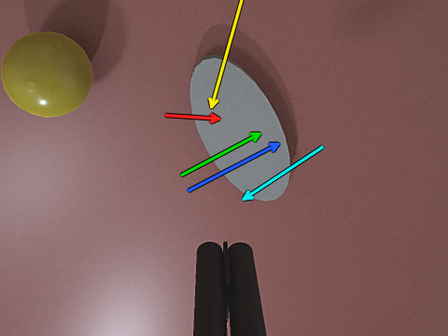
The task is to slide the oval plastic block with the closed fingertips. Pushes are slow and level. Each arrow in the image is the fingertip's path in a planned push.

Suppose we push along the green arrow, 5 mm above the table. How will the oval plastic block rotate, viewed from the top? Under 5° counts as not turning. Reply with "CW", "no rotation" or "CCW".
CCW
